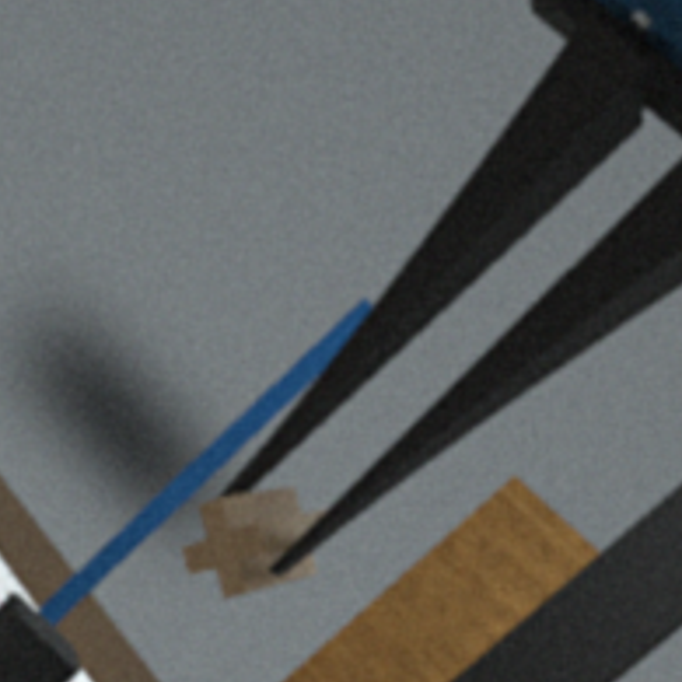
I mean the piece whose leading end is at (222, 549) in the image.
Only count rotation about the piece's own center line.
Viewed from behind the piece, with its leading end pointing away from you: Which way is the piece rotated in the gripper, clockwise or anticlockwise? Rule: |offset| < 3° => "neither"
Anticlockwise

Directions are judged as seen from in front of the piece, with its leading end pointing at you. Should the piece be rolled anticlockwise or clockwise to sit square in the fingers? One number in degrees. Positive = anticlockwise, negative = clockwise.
30
